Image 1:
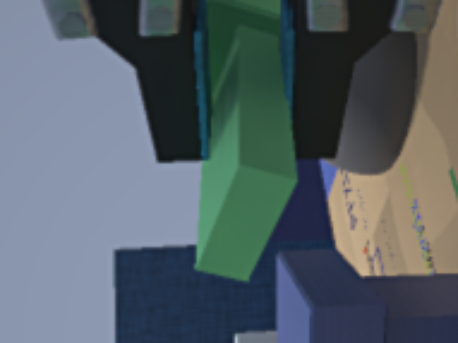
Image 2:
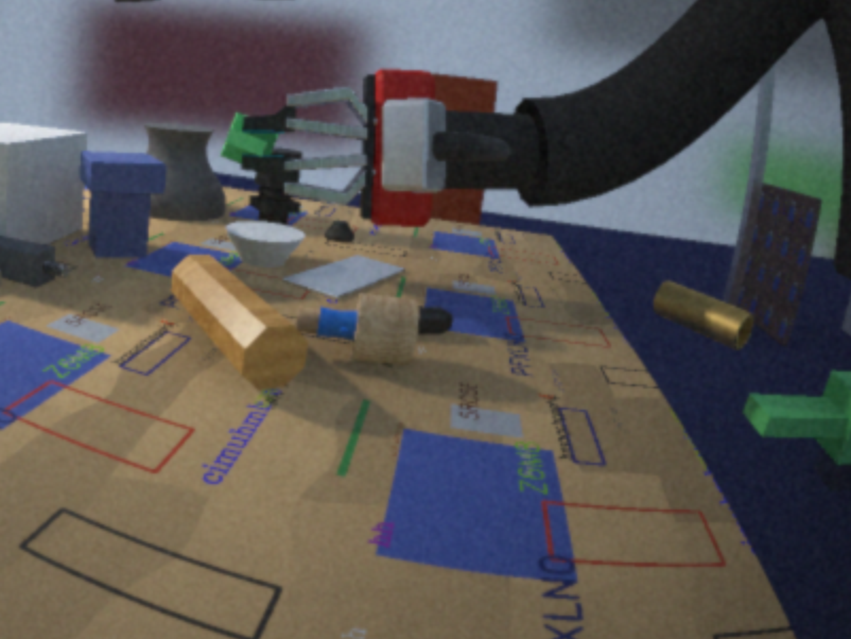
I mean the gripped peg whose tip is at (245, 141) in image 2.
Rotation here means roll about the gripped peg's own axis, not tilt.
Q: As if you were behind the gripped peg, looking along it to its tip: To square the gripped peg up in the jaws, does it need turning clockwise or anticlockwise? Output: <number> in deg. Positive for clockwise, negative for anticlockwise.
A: +20
